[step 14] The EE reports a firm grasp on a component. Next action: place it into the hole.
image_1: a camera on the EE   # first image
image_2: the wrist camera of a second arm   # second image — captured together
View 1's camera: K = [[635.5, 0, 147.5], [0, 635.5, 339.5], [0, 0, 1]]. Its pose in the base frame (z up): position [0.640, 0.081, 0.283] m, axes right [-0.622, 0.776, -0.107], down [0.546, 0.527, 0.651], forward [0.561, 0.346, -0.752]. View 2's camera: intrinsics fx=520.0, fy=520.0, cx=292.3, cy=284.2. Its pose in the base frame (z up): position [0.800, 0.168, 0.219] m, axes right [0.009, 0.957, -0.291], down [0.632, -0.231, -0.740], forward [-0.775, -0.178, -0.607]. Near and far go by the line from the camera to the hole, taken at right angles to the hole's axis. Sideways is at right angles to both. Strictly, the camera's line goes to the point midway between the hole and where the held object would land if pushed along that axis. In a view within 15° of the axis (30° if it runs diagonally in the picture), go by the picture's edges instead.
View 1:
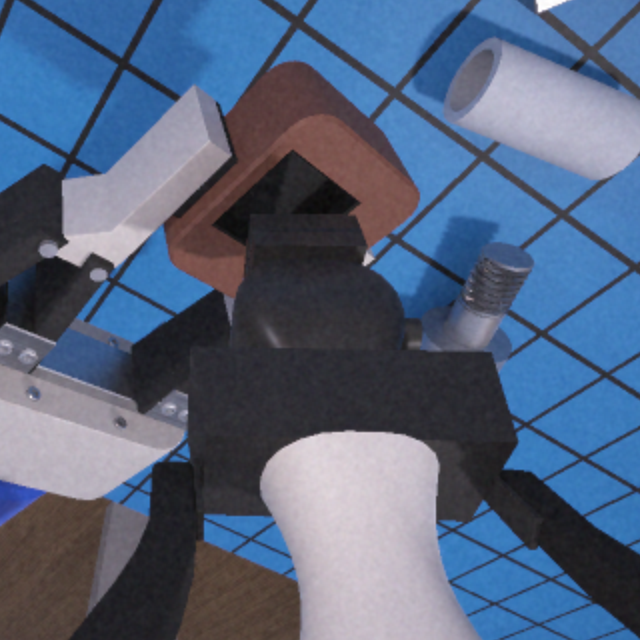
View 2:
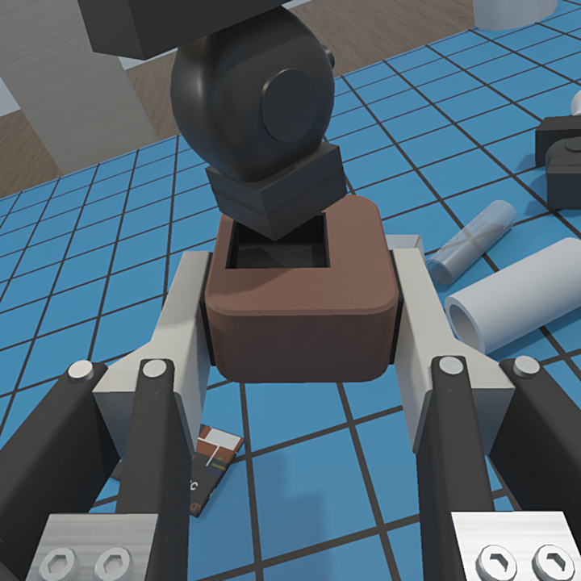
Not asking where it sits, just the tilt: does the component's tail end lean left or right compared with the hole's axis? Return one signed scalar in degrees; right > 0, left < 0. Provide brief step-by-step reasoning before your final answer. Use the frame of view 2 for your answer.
Tip at (282, 205)
30 mm back along its center line: (249, 82)
If it were straight, that would be at (278, 79)
The difference has a component of 28.5 px left
At about 4.82 px/mm, that's 28.5 / 4.82 = 5.9 mm
Its tail end leans asin(5.9 / 30) = 11° that way, so its tip points right
Final answer: -11

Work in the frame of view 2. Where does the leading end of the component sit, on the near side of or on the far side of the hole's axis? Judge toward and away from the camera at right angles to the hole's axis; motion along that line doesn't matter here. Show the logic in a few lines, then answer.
View 2: tip at (282, 205), hole at (278, 238)
View 1: tip at (294, 254), hole at (286, 214)
Let g be the gap along the axis, d the offset away from view 2's camera, and s the offset to the right in view 2
s ≈ 1.3 mm
In view 2 it looks 7.9 mm out along the axis: 0.83 g + 0.56 d = 7.9
In view 1 it looks -1.5 mm across the axis (right is positive): 0.88 d + 0.47 s = -1.5
Solving: g = 11.1 mm, d = -2.4 mm
Final answer: near side
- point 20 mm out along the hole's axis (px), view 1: (308, 273)
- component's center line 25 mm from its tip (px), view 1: (311, 327)
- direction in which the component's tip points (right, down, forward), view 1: [0.04, -0.68, 0.73]
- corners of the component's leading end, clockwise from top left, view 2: (223, 214), (289, 176), (344, 196), (275, 241)
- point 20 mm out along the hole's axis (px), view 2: (275, 168)
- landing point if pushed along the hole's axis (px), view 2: (284, 243)
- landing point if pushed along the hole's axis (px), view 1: (282, 223)

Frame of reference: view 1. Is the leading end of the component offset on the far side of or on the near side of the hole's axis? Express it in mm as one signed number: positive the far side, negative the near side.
2.3

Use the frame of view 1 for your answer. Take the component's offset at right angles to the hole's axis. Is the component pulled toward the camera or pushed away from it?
pushed

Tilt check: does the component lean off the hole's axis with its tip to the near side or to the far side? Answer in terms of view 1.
far side

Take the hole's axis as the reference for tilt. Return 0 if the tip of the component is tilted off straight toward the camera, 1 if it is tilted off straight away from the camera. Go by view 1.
1
